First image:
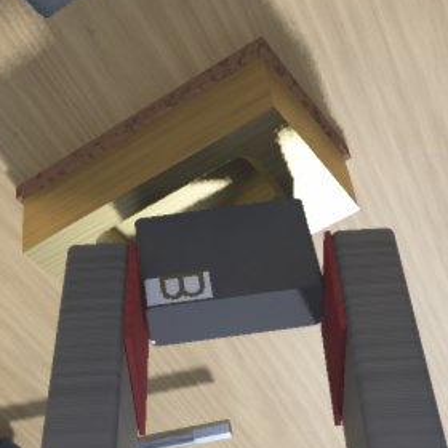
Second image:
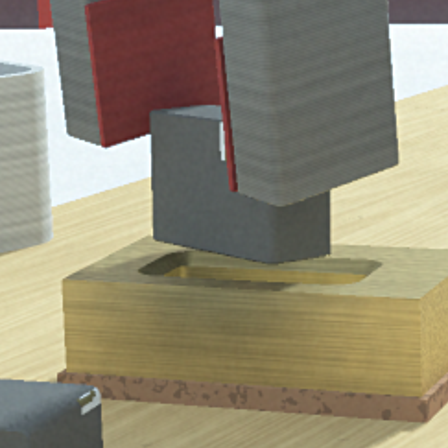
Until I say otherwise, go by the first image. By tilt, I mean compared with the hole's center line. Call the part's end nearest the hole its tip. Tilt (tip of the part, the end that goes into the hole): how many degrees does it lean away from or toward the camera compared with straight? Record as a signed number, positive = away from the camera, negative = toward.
-2°

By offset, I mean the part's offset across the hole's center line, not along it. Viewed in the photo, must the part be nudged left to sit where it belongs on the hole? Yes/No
Yes

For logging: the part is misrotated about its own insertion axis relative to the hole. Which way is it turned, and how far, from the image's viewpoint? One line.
clockwise 31 degrees

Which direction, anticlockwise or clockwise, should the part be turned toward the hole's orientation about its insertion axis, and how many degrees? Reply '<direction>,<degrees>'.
anticlockwise,31

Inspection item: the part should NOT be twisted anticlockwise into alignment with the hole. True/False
False
